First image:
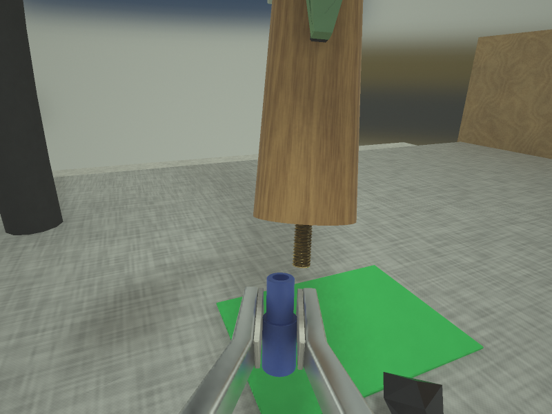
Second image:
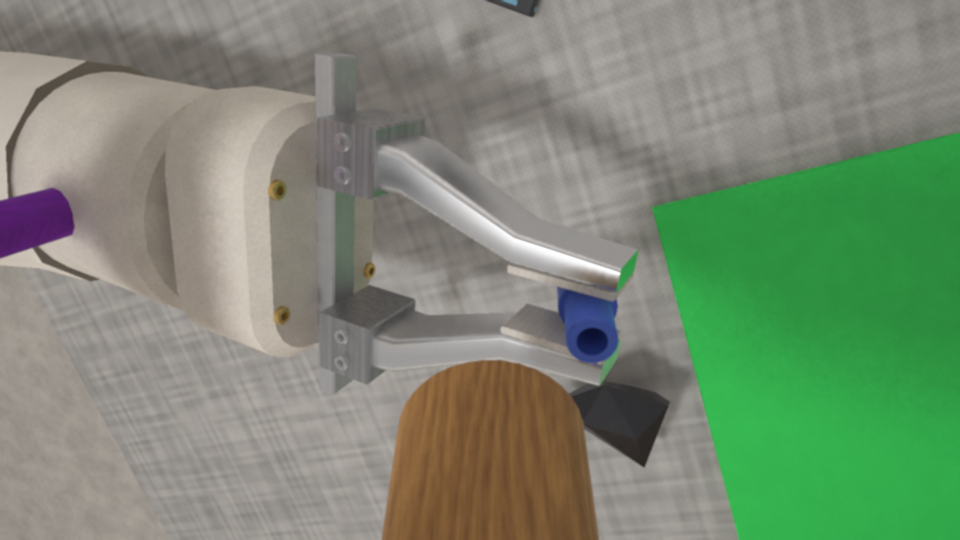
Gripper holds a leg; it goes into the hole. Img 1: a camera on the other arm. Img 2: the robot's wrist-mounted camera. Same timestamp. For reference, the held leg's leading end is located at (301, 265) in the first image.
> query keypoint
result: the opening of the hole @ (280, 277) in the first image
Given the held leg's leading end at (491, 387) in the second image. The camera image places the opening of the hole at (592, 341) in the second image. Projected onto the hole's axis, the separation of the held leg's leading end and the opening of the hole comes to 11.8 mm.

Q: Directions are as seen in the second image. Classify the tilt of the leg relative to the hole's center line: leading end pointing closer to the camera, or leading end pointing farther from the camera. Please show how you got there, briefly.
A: Leading end at (491, 387)
30 mm back along its center line: (490, 500)
If it were straight, that would be at (474, 493)
The difference has a component of 6.5 px farther from the camera
At about 5.15 px/mm, that's 6.5 / 5.15 = 1.3 mm
Its tail end leans asin(1.3 / 30) = 2° that way, so its leading end points closer to the camera
So: closer

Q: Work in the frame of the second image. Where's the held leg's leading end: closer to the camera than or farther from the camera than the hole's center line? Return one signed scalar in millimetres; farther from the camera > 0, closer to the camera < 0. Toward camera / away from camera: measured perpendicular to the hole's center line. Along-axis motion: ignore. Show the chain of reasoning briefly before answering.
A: The second image: leading end at (491, 387), hole at (592, 341)
The first image: leading end at (301, 265), hole at (280, 277)
Let g be the gap along the axis, d the offset away from the second image's camera, and s the offset to the right in the second image
s ≈ -20.2 mm
In the second image it looks 6.7 mm out along the axis: 0.48 g + 0.87 d + 0.14 s = 6.7
In the first image it looks 3.8 mm out along the axis: 0.93 g + 0.04 d + 0.37 s = 3.8
Solving: g = 11.9 mm, d = 4.4 mm
So: 4.4
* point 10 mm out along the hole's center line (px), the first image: (281, 252)
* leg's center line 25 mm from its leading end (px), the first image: (305, 188)
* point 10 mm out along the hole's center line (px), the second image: (595, 366)
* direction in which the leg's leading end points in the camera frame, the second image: [0.02, -0.41, 0.91]
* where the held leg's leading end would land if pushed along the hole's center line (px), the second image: (495, 357)
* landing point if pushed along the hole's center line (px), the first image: (300, 300)

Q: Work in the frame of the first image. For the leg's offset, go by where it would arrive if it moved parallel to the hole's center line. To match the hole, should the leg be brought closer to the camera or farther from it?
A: Farther

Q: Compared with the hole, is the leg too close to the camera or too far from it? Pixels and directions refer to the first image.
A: Too close

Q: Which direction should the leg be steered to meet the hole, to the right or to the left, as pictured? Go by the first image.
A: It should be steered to the left.

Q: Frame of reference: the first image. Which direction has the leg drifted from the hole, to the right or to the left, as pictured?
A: It has drifted to the right.
